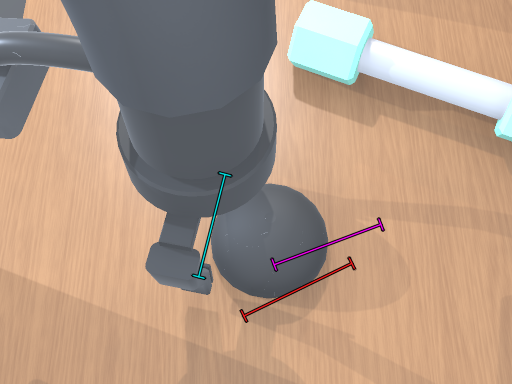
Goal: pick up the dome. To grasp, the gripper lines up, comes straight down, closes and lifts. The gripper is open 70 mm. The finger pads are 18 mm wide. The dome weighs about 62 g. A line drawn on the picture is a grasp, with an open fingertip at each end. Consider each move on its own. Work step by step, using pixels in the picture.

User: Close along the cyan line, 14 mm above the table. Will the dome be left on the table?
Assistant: Open fingertips: (198, 276) and (225, 174)
Way in: clear.
The fingers overlap it by 11 mm from their tips.
They meet a corner or a slope.
That's too steep for friction to hold.
Answer: Yes

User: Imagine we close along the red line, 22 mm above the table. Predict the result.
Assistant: Open fingertips: (243, 315) and (351, 263)
Way in: clear.
Between the pads: nothing. They close 4 mm to the side of it.
Answer: The fingers miss it, and close on air.
